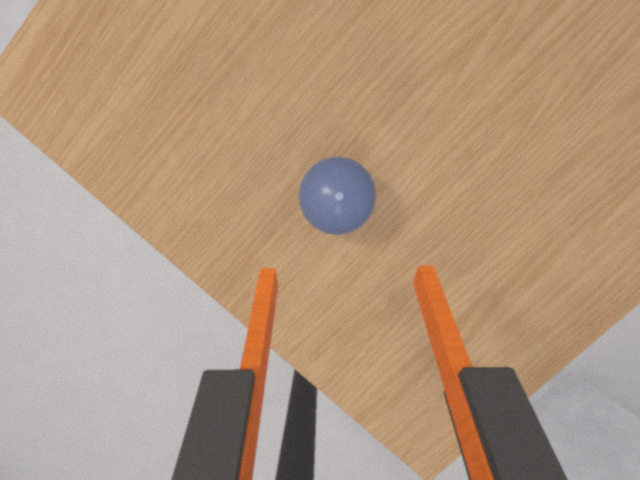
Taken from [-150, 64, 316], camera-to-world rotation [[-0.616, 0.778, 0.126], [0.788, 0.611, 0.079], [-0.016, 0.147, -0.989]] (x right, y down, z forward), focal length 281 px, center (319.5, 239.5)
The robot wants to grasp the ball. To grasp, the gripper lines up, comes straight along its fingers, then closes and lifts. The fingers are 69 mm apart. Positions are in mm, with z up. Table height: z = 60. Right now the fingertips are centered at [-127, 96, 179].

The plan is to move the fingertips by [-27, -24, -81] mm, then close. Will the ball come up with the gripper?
Yes.

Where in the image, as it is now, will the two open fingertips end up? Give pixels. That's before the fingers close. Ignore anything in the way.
[290, 201] and [380, 199]

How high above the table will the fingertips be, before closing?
37 mm
